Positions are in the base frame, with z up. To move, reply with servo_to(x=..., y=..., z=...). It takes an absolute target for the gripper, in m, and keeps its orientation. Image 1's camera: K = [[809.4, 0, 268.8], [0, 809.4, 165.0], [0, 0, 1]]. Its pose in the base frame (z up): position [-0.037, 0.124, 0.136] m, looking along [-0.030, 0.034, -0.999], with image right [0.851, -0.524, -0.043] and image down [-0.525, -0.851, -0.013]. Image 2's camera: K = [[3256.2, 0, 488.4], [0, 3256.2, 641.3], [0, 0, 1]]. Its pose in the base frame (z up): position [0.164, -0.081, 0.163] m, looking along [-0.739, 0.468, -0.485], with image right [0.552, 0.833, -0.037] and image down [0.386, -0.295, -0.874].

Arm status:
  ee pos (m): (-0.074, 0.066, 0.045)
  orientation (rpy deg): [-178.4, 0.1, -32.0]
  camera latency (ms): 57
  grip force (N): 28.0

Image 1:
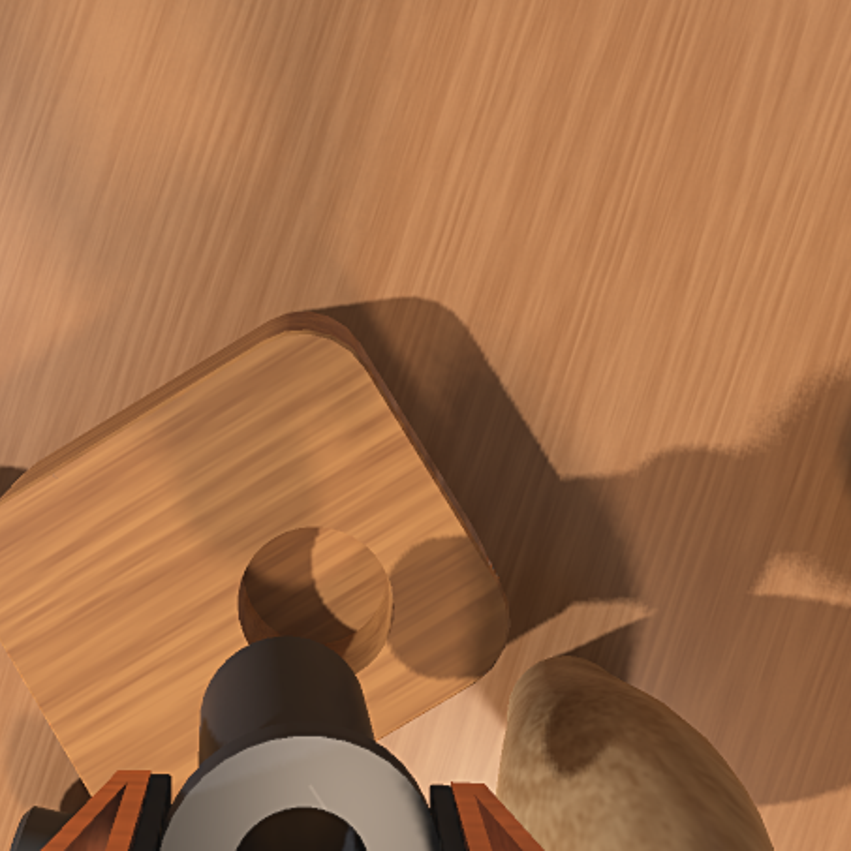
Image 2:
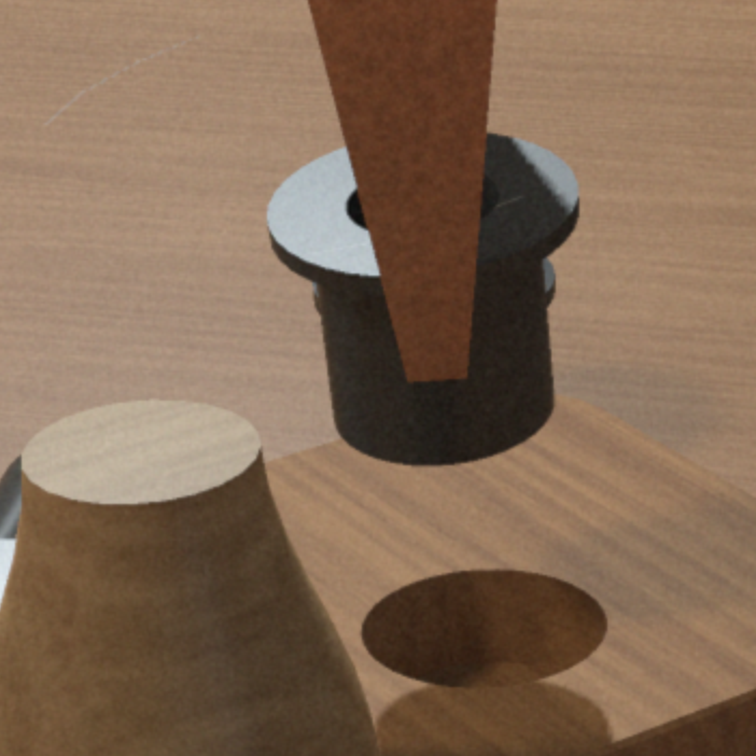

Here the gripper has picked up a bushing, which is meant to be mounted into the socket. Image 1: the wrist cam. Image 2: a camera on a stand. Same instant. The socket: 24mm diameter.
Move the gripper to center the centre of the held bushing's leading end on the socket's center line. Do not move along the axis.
servo_to(x=-0.069, y=0.066, z=0.045)
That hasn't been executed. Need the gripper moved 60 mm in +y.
servo_to(x=-0.074, y=0.126, z=0.045)
